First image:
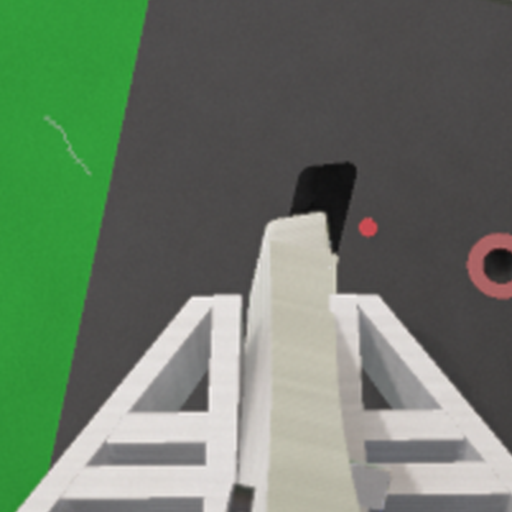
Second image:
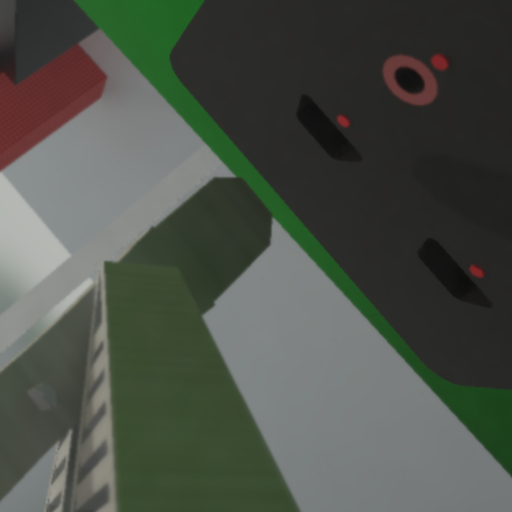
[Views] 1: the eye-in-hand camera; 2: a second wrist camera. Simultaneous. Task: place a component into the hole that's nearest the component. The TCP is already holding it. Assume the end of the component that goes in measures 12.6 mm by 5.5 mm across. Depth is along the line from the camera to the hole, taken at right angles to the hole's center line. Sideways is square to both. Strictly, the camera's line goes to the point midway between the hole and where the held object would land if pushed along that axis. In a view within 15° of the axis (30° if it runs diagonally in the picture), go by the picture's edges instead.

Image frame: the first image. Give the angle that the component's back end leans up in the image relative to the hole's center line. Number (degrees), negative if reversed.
-2
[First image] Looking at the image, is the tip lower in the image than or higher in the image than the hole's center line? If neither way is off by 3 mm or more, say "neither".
neither
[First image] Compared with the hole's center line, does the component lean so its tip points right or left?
Left
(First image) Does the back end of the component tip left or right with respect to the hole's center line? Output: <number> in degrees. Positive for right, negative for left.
13
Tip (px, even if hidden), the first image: (285, 253)
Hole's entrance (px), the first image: (318, 212)
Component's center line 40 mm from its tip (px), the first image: (287, 443)
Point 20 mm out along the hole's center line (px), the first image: (280, 260)
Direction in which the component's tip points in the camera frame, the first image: [-0.02, -0.14, 0.99]
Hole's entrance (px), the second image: (324, 132)
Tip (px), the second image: (251, 199)
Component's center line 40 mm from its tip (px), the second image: (52, 382)
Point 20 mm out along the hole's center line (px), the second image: (240, 209)
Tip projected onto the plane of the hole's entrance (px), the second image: (324, 133)
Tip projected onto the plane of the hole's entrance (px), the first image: (317, 212)
